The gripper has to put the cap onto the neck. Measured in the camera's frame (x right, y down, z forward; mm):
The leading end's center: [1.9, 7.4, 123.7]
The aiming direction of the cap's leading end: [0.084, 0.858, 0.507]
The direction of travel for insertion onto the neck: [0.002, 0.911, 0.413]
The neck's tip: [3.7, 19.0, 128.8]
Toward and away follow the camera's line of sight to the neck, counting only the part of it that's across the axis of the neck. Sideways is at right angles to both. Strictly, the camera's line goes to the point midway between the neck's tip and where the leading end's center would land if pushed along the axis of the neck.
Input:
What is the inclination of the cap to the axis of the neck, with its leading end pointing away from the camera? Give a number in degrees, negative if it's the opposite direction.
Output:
6
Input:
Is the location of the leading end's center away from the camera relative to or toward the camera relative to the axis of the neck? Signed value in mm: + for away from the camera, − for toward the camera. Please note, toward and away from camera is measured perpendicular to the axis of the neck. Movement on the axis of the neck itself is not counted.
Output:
0.1
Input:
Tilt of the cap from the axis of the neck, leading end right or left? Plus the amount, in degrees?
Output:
5° right
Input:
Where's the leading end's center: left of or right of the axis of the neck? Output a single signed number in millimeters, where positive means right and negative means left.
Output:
-1.8
